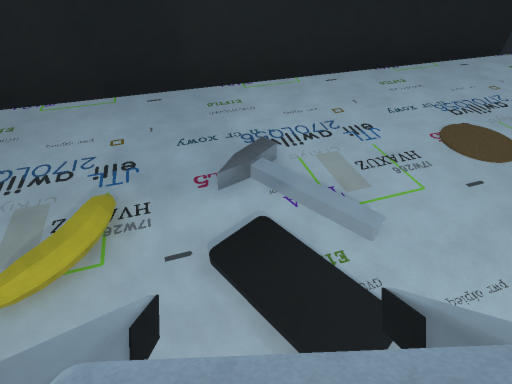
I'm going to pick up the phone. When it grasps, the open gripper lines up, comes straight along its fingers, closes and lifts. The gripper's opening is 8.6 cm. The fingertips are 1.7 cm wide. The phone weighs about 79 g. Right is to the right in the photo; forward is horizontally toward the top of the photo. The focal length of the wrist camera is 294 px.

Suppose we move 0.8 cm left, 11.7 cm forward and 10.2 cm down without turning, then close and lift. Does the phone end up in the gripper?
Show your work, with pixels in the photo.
Open fingertips: (204, 244) and (299, 241)
Their height above the table: 1.0 cm
Way in: a finger hits the phone at (301, 252).
Answer: No

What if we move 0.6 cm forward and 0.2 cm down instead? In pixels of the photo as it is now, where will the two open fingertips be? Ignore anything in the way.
(164, 304) and (375, 297)

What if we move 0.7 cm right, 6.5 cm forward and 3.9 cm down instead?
(208, 245) and (341, 241)

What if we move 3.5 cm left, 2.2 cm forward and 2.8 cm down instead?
(112, 299) and (283, 293)

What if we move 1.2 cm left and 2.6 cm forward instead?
(147, 258) and (336, 253)
